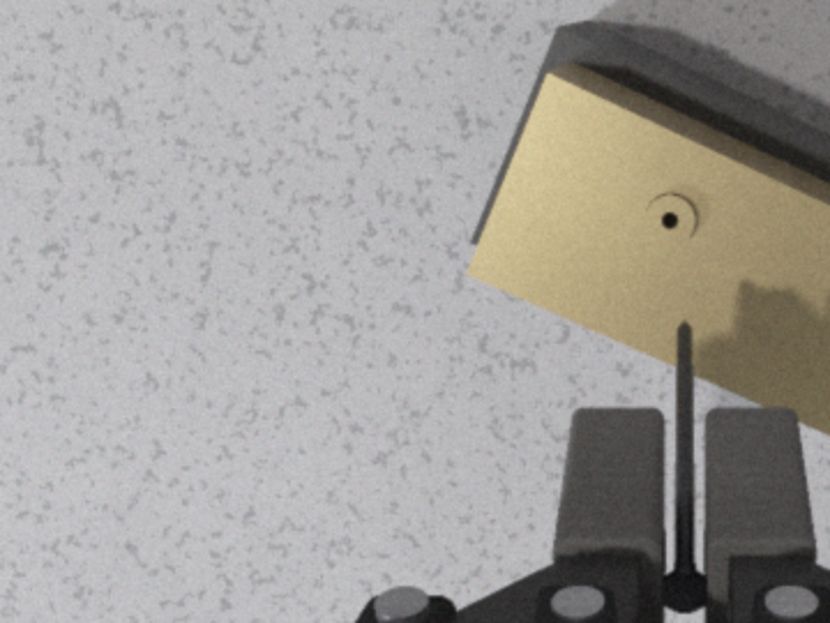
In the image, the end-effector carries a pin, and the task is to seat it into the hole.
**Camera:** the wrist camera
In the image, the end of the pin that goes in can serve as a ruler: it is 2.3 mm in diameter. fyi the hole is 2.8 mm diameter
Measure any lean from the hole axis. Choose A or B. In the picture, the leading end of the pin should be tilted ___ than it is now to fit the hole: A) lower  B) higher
A
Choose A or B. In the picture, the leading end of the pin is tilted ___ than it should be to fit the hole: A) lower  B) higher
B
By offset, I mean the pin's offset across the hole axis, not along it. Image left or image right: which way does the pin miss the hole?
Image right
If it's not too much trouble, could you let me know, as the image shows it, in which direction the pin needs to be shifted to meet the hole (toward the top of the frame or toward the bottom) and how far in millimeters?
Toward the top of the frame, 9 mm
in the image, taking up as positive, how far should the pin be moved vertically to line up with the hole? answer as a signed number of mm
+9 mm
